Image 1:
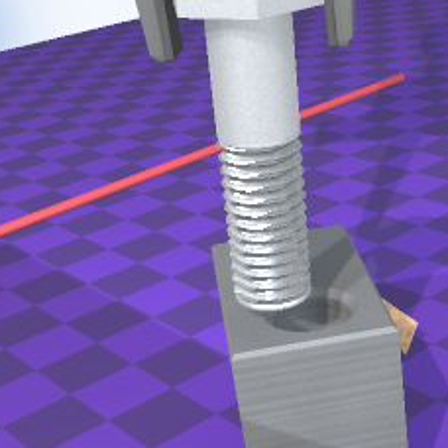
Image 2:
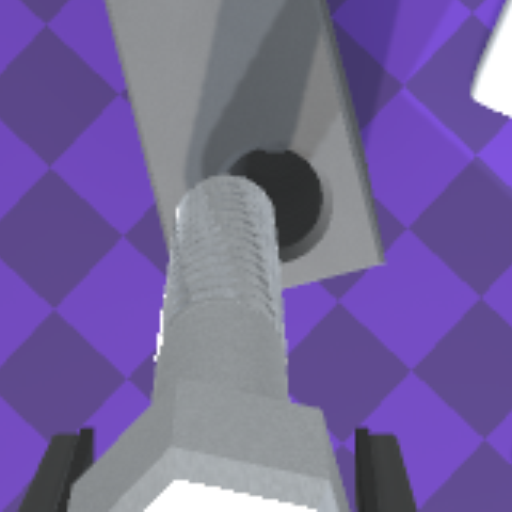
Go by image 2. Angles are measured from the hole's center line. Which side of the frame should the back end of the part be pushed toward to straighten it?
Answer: Left
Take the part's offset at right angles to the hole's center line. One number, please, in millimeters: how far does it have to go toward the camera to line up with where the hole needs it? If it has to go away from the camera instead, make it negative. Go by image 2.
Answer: +2.2 mm
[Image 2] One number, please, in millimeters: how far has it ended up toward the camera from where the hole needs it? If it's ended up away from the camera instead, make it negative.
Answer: -2.2 mm
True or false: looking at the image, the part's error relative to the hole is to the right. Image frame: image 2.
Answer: False
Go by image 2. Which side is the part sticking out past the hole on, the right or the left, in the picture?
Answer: left
